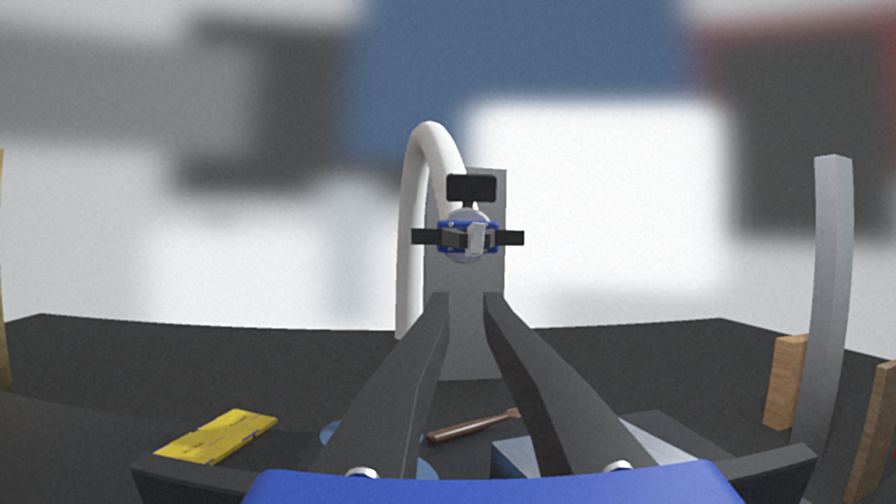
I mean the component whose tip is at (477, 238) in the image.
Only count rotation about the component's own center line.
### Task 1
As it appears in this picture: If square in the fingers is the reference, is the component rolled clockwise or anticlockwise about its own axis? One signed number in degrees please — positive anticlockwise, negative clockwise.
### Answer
-5

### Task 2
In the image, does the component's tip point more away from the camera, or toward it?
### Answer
toward
